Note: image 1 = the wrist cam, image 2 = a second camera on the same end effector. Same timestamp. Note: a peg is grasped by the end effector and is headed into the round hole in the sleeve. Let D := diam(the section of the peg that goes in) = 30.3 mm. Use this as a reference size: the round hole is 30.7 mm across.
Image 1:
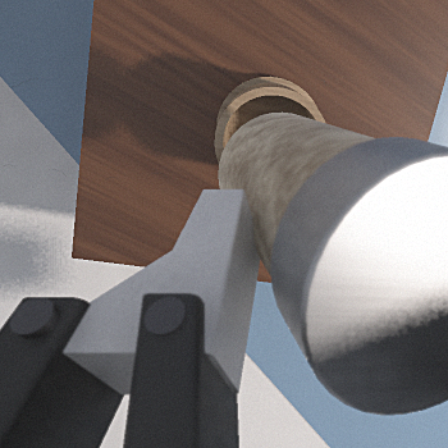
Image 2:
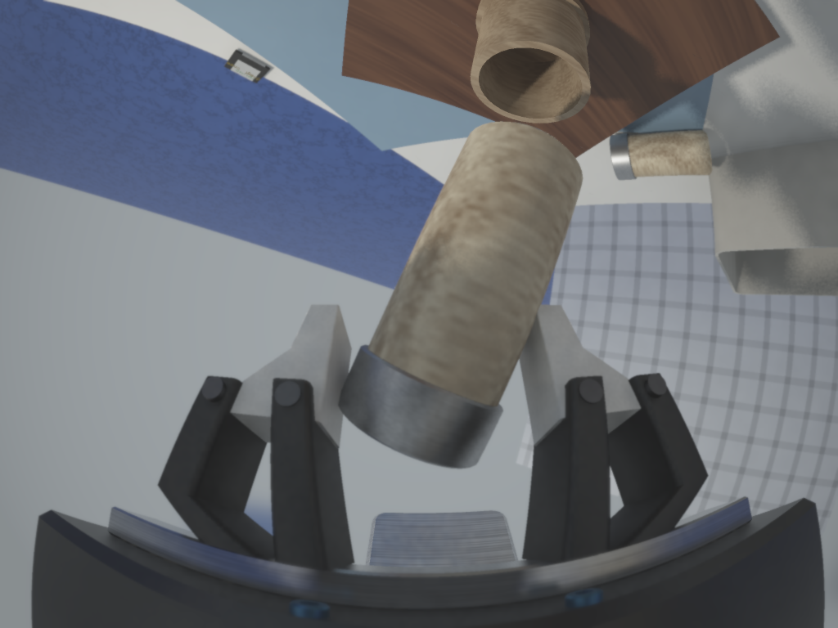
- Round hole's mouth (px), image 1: x=273, y=145
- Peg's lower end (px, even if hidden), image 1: x=278, y=172
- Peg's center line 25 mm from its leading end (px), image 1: x=311, y=197
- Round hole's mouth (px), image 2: x=530, y=86
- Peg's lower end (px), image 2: x=525, y=158
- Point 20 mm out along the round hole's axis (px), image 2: x=526, y=136
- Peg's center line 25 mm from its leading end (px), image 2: x=491, y=243
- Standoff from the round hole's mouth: 29 mm
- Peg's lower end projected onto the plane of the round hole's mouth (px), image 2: x=531, y=82
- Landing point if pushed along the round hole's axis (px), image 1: x=274, y=151
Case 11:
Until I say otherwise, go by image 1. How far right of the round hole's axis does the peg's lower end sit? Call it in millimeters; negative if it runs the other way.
0
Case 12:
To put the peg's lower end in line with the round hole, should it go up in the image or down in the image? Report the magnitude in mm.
Up, 2 mm
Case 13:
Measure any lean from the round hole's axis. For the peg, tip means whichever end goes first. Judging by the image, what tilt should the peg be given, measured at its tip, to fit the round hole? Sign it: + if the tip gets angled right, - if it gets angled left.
13°
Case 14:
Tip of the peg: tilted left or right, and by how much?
Left by 13°
